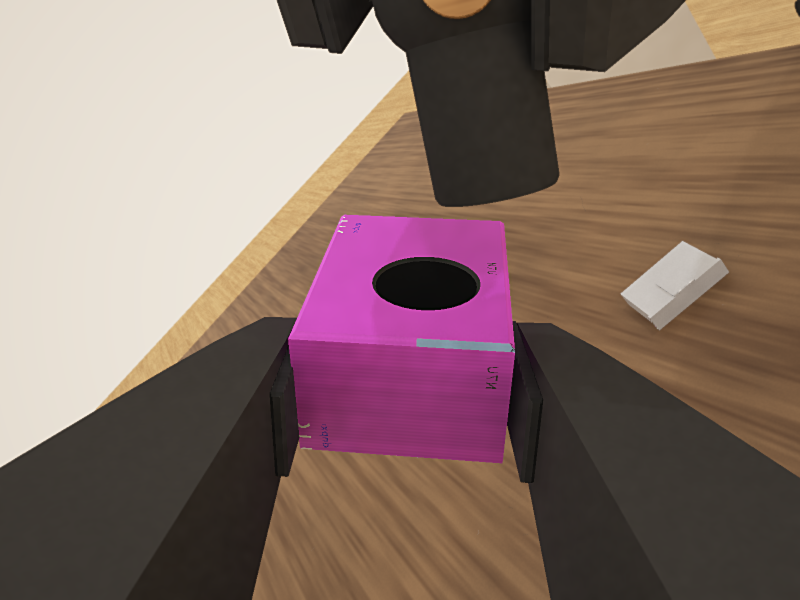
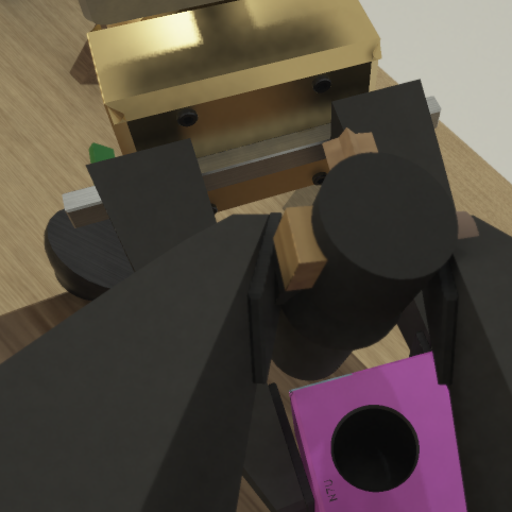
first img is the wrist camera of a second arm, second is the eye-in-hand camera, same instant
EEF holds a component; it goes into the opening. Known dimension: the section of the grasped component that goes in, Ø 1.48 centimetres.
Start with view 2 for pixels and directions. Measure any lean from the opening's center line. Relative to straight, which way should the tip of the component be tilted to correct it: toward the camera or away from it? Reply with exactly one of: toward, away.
toward
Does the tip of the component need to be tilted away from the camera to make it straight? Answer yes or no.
no
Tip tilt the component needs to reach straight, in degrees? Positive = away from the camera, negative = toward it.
-9°
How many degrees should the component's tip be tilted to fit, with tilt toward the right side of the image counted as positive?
17°
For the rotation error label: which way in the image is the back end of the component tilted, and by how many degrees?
Right, 17°
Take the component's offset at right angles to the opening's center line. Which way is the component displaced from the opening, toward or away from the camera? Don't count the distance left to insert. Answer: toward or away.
away
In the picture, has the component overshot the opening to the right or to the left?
It has overshot to the left.
